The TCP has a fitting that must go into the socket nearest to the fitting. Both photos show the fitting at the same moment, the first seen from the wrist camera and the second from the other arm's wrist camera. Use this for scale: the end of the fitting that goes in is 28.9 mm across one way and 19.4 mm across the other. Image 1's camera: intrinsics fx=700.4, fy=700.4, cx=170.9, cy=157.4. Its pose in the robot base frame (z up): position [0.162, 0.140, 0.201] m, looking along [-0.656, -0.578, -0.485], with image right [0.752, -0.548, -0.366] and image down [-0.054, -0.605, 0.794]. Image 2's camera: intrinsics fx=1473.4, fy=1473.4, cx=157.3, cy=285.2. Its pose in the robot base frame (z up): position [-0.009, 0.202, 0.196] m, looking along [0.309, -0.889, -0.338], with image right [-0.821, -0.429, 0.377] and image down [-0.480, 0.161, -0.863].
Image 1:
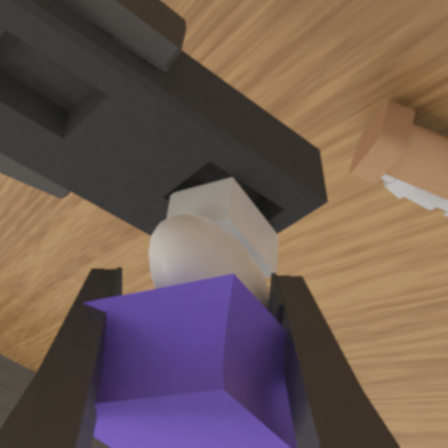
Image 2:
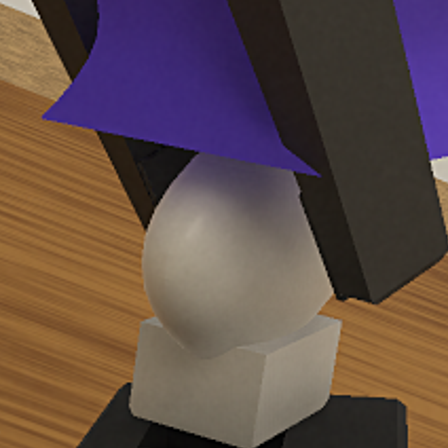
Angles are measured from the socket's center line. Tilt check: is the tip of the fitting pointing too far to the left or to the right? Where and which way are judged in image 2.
left

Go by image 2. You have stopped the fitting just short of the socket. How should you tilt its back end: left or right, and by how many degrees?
Left, 7°

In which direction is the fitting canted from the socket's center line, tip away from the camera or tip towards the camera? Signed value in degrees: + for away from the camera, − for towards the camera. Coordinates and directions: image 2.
2

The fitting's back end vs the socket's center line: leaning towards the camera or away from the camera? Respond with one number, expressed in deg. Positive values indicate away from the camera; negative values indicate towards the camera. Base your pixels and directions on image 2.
-2

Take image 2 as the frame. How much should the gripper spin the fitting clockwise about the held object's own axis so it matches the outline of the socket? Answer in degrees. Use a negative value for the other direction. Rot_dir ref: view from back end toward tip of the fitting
-19

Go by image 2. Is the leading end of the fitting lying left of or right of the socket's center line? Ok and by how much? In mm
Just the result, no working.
Right, 1.7 mm

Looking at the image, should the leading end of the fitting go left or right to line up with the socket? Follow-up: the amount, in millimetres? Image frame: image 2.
Left, 1.7 mm

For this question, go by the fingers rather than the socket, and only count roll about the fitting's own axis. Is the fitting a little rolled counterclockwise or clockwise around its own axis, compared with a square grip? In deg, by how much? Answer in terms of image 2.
Counterclockwise, 32 degrees

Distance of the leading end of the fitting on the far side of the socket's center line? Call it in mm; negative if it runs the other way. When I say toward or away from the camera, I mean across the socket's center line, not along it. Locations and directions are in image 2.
1.9

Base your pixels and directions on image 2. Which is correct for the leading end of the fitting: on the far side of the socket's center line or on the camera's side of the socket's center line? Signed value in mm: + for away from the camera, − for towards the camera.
1.9
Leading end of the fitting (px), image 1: (226, 213)
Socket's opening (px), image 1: (224, 203)
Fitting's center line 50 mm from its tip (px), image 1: (208, 380)
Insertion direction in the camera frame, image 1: [0.04, -0.71, 0.71]
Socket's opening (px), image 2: (219, 424)
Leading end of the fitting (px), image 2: (231, 411)
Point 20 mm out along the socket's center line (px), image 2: (223, 291)
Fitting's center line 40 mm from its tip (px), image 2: (272, 145)
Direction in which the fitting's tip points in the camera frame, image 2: [-0.14, 0.96, 0.23]
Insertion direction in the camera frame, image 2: [-0.02, 0.98, 0.19]
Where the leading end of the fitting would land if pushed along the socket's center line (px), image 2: (231, 421)
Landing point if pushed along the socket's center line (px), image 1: (225, 209)
